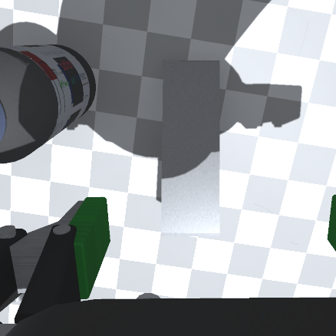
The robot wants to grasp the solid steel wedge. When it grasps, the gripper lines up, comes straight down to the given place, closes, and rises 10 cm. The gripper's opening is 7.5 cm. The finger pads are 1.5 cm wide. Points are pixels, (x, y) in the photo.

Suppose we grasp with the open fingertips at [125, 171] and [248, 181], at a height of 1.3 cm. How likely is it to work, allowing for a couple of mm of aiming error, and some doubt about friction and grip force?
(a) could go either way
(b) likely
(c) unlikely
b
